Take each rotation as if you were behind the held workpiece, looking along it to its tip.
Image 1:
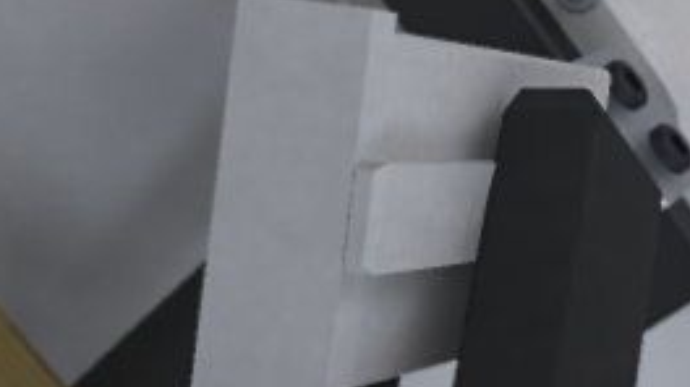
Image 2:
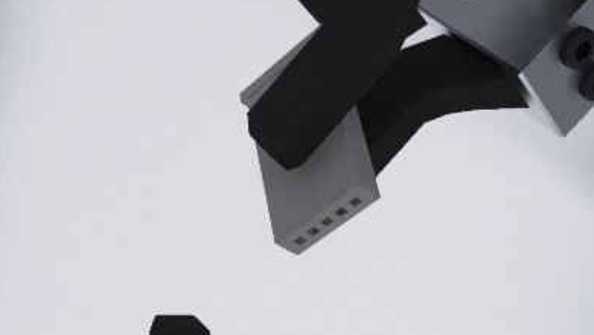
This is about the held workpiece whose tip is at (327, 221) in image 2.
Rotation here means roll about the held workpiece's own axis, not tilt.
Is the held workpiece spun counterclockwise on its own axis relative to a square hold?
No
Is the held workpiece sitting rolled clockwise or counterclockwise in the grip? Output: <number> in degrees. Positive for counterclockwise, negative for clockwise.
-7
